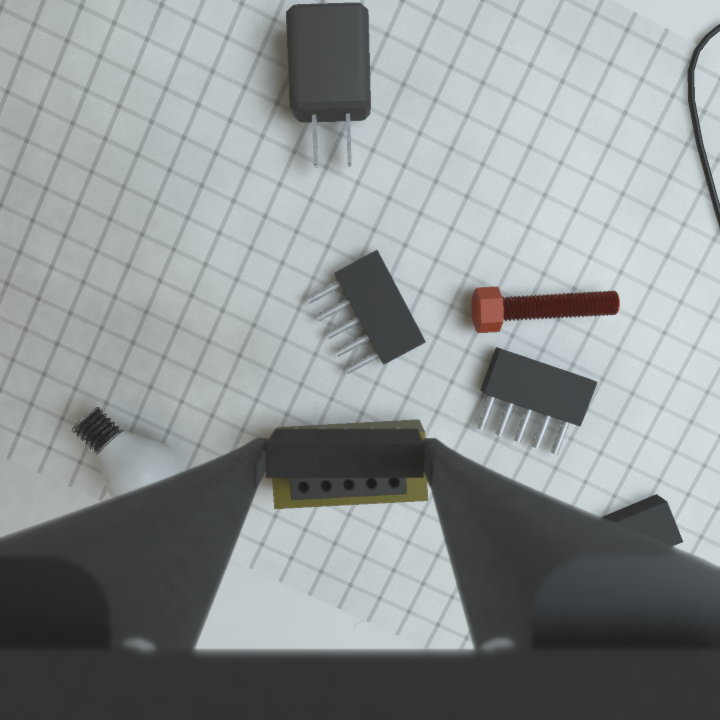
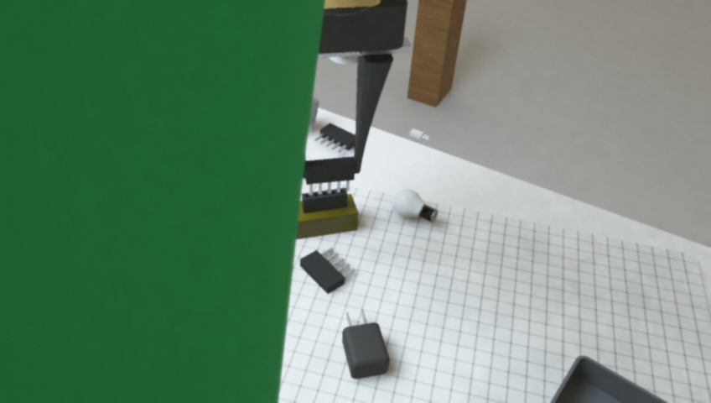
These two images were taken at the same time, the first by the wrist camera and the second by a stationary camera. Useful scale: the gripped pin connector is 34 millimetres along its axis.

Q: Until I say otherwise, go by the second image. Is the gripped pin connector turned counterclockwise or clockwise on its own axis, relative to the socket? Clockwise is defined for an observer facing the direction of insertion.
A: clockwise
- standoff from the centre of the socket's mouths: 23.0 mm
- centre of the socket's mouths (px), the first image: (348, 485)
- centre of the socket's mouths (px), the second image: (324, 193)
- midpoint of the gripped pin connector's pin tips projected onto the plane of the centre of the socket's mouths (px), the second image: (328, 211)
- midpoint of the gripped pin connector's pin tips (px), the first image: (347, 432)
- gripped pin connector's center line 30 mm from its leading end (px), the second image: (330, 164)

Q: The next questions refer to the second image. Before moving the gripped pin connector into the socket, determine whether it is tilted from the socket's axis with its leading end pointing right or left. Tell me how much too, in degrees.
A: 0 degrees
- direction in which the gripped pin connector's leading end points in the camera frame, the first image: [0.00, -0.11, 0.99]
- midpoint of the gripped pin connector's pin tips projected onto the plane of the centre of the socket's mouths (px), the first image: (348, 417)
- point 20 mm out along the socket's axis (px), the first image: (347, 504)

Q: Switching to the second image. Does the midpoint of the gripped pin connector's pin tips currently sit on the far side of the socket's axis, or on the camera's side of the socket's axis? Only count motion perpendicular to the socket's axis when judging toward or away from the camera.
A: camera's side

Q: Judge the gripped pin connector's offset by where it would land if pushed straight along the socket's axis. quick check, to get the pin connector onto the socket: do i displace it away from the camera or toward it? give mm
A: away from the camera, 23.8 mm
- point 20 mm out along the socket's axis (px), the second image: (325, 176)
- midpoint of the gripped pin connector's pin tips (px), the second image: (329, 191)
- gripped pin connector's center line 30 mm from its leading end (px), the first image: (345, 457)
